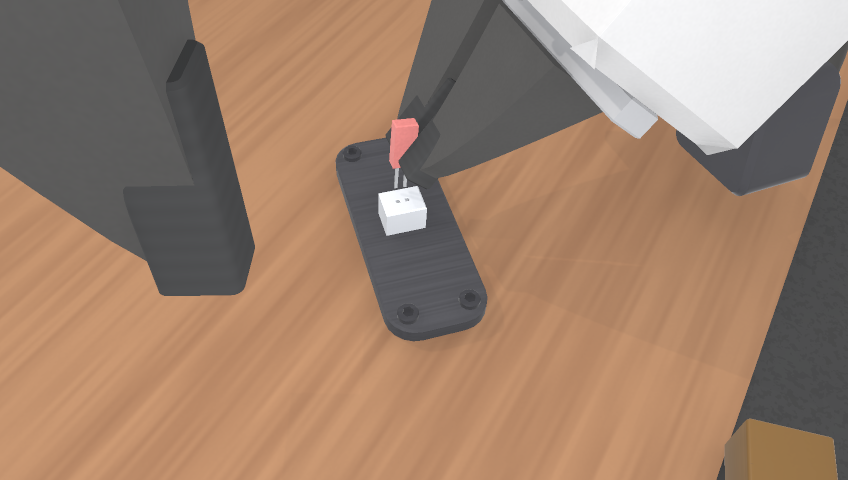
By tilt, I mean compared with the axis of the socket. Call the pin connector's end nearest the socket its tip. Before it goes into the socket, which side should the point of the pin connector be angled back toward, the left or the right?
It should be angled back toward the right.
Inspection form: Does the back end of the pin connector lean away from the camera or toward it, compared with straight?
The back end leans 11° away from the camera.
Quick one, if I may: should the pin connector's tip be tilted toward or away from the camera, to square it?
Away
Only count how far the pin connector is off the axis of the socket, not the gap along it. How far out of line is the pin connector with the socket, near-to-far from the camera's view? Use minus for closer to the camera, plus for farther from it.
+3.3 mm
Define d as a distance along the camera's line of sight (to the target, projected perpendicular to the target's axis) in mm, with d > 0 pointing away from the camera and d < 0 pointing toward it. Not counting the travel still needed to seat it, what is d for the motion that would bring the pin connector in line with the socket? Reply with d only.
-3.3
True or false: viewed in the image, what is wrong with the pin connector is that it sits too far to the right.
False
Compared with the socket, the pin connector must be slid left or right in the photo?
Right
